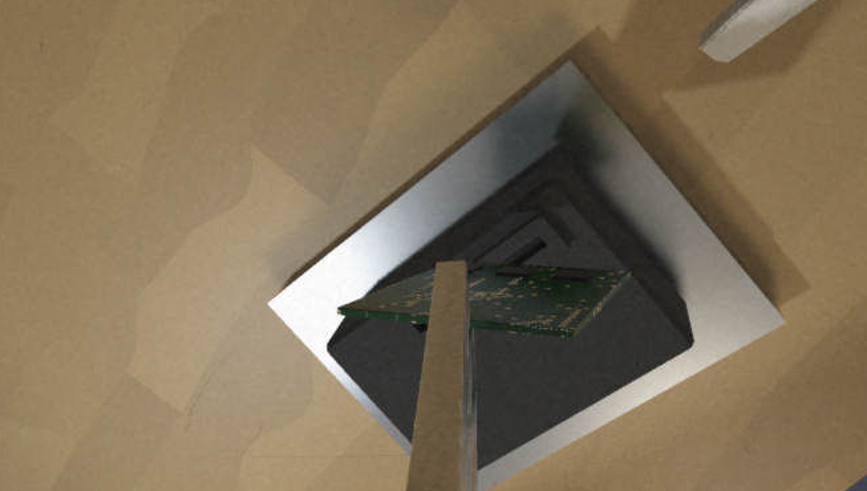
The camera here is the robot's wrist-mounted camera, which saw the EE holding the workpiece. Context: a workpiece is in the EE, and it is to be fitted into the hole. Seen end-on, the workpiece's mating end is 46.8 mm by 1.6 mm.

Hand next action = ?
Swing the workpiece's rear end 14° right and 12° away from the camera, pivoting on its leading end. Twist it 37° counterclockwise, as seen from its rear end. Shift the workpiece 1.5 cm left and 1.8 cm away from the camera. Then guide it straight in.
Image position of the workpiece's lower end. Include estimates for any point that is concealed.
(537, 268)
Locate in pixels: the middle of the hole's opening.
(477, 287)
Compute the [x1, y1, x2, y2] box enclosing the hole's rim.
[412, 235, 547, 334]
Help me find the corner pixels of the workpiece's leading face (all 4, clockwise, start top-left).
(455, 260), (628, 270), (628, 277), (455, 266)
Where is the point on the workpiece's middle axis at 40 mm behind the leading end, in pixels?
(487, 297)
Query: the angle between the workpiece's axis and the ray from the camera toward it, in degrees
18°
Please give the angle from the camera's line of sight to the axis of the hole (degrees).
28°
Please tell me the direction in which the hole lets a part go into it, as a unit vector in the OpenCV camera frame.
[0.22, -0.33, 0.92]
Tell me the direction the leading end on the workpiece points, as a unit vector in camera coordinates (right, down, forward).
[0.41, -0.06, 0.91]
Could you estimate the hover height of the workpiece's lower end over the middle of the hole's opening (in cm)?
1.5 cm
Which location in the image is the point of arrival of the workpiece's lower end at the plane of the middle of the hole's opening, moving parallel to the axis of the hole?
(541, 245)
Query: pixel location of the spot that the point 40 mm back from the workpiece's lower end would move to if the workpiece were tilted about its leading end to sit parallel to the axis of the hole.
(522, 348)
